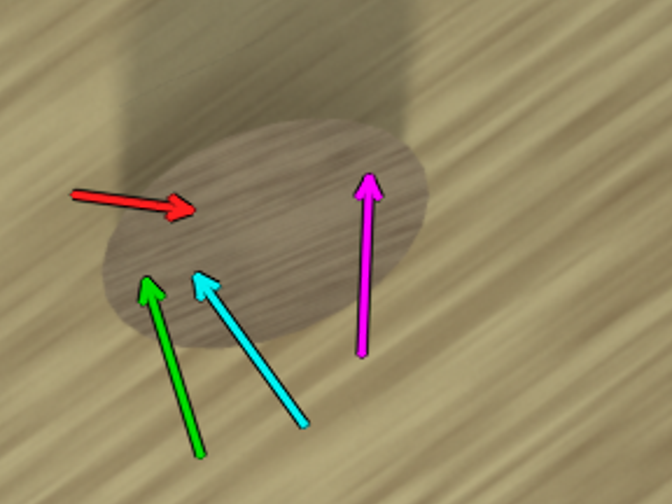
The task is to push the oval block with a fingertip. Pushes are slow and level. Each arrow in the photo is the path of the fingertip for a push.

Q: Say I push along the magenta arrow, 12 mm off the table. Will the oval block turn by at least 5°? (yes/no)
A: yes

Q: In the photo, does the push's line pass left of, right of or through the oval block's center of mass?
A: Right of it

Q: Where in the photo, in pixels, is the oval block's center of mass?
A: [261, 226]

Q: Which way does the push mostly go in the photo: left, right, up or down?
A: up

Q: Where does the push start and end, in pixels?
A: From [361, 353] to [369, 178]
